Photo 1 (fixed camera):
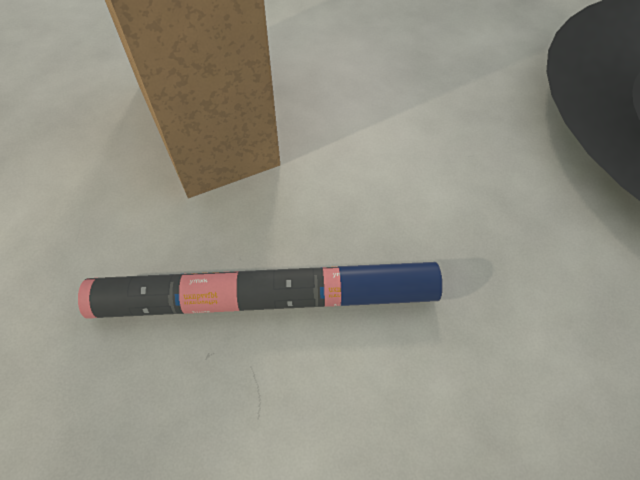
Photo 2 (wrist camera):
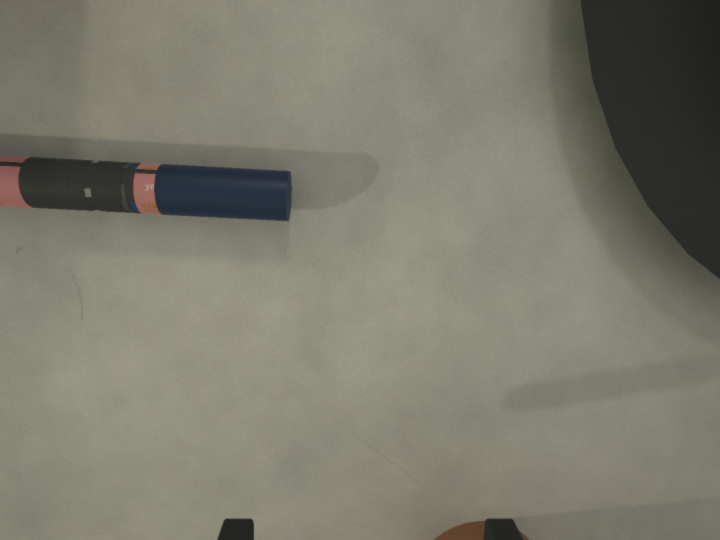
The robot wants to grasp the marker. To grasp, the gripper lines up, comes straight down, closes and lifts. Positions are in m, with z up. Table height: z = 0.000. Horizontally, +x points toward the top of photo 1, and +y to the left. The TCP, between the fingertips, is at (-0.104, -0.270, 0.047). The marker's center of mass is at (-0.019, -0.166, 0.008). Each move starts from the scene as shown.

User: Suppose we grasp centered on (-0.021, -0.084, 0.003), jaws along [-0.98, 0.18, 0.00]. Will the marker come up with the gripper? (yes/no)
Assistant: no

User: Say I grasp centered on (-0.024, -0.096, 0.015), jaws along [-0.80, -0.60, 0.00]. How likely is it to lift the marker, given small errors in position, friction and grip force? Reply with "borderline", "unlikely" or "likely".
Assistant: unlikely

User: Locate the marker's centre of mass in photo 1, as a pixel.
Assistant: (265, 289)

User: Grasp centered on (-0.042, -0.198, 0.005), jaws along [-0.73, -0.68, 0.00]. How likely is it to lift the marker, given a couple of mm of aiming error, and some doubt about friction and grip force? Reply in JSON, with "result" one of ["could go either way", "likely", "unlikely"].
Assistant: {"result": "unlikely"}

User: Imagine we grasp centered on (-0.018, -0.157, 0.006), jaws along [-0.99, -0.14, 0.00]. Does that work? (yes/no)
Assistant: yes

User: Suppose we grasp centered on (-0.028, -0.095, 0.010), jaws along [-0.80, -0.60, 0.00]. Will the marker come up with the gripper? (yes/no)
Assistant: no

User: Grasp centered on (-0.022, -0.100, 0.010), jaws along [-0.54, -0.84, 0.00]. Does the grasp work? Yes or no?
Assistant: No

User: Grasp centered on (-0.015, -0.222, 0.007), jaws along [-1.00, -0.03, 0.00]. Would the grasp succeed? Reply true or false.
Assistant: true

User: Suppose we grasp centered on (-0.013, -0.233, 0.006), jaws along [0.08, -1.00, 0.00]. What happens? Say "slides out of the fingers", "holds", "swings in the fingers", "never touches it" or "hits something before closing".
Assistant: hits something before closing

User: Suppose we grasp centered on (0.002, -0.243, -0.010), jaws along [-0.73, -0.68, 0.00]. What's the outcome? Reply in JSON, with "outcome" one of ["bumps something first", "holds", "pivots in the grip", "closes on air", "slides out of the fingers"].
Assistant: {"outcome": "bumps something first"}
